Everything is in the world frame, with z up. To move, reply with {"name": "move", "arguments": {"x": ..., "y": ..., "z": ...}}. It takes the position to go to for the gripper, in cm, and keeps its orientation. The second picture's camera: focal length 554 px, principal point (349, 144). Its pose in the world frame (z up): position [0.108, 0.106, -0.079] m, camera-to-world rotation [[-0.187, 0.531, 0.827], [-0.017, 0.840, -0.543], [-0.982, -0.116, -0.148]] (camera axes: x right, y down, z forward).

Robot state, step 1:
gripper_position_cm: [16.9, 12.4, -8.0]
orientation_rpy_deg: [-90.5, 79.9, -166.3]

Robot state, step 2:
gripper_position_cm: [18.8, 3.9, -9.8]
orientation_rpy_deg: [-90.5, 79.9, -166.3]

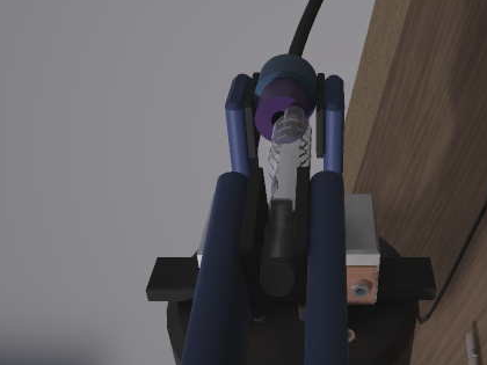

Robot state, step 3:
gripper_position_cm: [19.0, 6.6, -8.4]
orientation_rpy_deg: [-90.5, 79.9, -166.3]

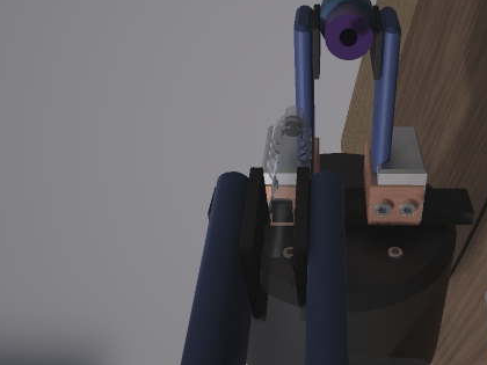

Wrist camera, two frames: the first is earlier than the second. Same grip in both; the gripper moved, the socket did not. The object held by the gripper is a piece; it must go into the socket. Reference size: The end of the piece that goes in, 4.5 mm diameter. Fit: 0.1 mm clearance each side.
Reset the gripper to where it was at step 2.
{"name": "move", "arguments": {"x": 18.8, "y": 3.9, "z": -9.8}}
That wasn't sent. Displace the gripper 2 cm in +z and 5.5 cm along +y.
{"name": "move", "arguments": {"x": 19.0, "y": 12.1, "z": -6.4}}
